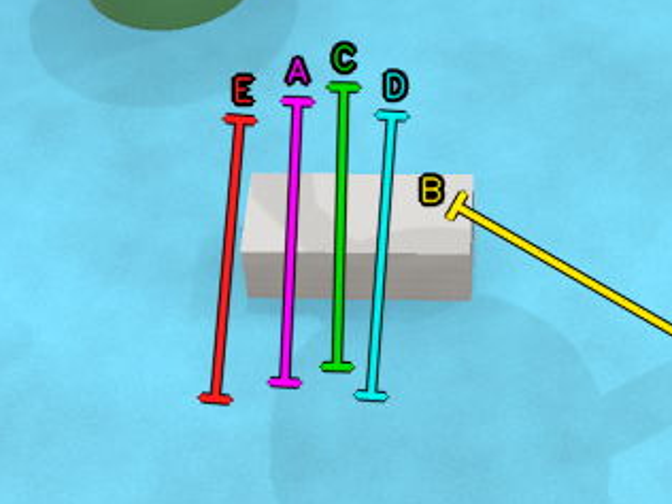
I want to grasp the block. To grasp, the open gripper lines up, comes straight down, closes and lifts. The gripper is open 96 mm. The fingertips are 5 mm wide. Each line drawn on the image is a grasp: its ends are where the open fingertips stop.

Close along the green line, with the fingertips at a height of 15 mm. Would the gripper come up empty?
No
